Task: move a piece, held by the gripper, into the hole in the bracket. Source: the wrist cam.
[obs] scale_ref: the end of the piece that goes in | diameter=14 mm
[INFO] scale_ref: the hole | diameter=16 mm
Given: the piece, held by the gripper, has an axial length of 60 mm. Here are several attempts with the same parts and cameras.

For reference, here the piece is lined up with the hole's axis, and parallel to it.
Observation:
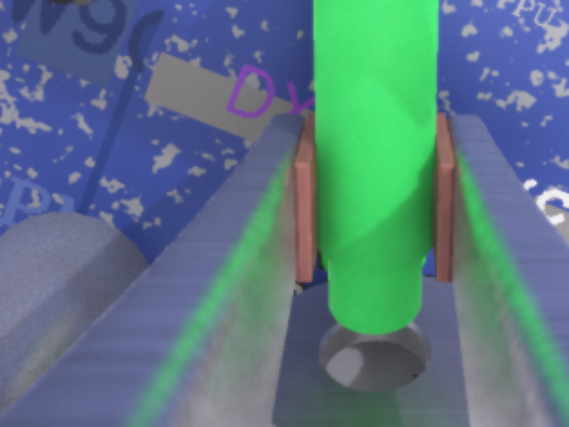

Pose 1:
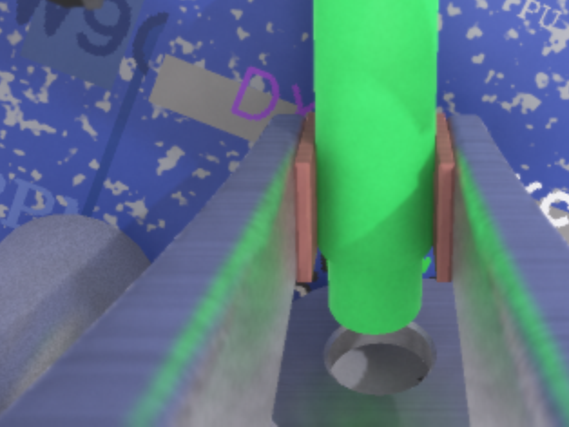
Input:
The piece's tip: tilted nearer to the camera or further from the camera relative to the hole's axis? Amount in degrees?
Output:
0 deg

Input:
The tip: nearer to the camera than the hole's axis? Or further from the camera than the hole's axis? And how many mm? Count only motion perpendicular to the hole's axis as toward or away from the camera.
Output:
0 mm

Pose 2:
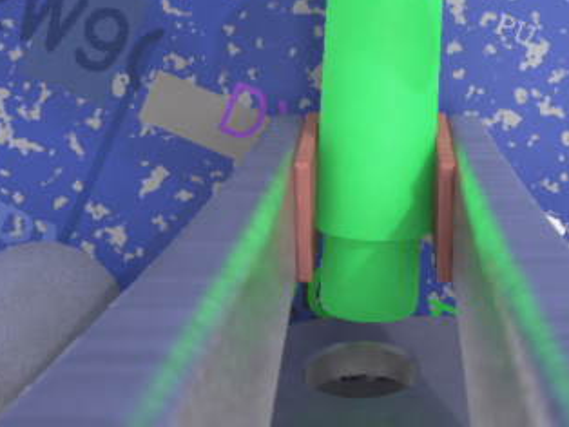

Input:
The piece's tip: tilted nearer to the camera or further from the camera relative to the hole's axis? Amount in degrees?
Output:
Nearer, 3 deg

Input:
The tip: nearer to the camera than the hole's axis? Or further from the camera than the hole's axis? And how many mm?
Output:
Nearer, 2 mm

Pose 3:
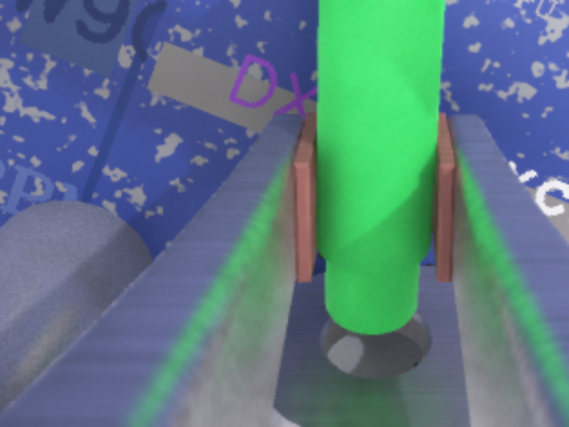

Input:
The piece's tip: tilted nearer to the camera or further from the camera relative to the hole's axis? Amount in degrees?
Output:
Further, 2 deg

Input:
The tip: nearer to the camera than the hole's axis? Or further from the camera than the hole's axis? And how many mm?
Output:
Nearer, 1 mm

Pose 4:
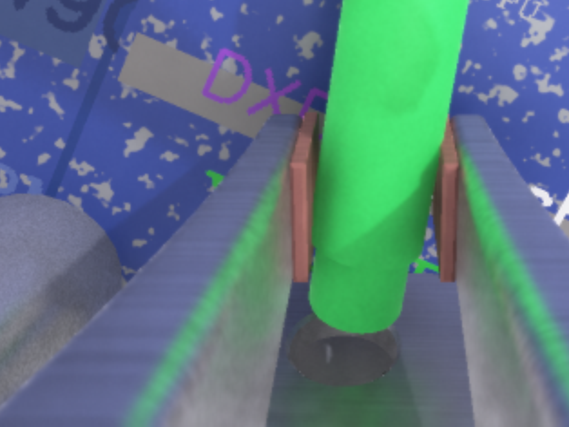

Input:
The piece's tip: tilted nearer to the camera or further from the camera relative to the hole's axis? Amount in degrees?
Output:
Nearer, 1 deg

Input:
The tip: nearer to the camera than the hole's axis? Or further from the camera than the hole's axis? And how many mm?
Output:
Further, 2 mm

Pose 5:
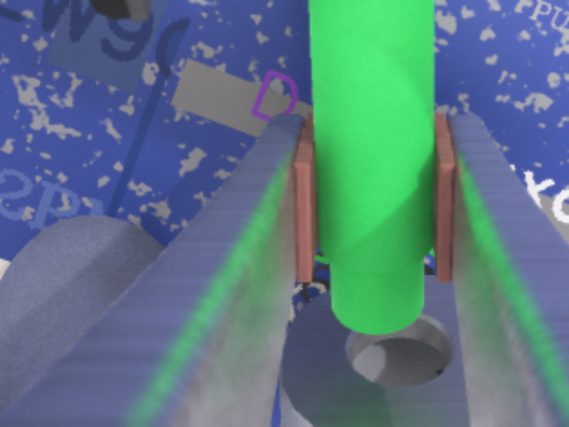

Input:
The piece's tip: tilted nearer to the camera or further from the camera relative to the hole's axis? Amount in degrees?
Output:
0 deg

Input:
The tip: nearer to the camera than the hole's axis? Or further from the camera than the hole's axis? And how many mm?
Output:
Nearer, 3 mm

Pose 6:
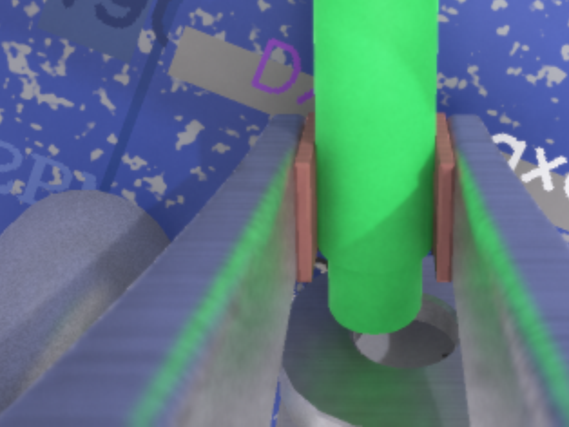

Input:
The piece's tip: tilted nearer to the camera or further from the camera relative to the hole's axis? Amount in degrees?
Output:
0 deg

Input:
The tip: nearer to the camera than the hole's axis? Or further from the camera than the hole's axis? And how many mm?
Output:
Further, 1 mm

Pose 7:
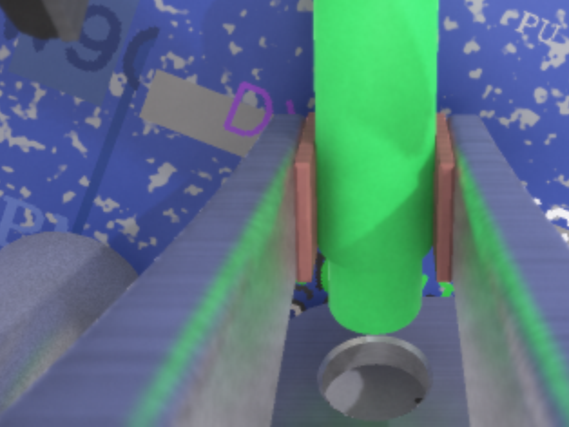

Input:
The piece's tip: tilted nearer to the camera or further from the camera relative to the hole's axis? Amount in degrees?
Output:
0 deg

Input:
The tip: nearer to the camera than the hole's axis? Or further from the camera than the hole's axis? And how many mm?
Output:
Further, 3 mm
